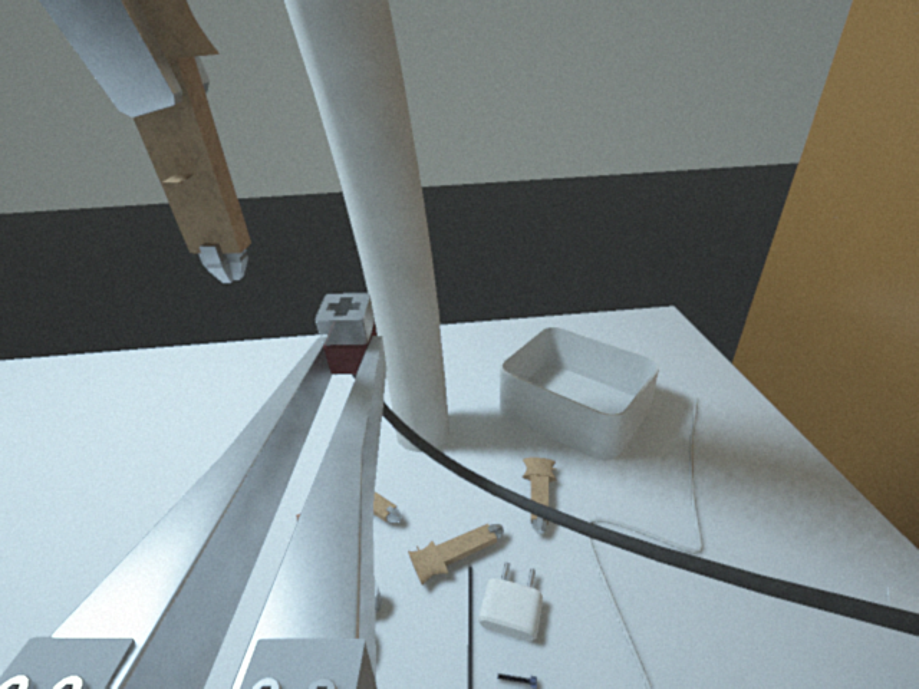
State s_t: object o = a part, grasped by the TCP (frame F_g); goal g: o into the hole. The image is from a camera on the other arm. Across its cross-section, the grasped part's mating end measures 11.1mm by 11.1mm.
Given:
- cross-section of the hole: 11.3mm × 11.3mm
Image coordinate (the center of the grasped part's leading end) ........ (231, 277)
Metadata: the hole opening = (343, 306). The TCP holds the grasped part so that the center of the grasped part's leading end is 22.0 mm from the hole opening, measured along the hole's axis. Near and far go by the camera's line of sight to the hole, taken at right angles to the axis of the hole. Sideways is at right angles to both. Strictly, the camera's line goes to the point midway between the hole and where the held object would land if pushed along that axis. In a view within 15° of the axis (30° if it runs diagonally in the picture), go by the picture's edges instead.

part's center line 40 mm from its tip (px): (177, 126)
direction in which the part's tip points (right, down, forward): [0.03, 0.79, 0.61]
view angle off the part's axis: 64 degrees
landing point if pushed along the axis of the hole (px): (255, 338)
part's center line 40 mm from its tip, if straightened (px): (173, 127)
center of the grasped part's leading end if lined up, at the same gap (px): (329, 247)

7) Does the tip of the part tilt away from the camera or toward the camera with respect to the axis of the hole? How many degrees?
toward, 1 degree

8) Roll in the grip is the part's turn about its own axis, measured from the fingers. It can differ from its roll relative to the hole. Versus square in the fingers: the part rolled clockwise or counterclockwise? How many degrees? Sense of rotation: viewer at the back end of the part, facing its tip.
0 degrees

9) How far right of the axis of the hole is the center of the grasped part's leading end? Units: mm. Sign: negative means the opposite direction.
-29.0

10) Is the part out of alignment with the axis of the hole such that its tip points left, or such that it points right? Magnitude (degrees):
left, 1 degree

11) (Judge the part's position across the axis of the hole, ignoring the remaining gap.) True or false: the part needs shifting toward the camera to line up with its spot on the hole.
False

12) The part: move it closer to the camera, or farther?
Farther

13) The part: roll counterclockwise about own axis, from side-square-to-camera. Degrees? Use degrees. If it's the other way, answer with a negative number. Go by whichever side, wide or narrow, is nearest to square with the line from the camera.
-34
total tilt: 1 degree
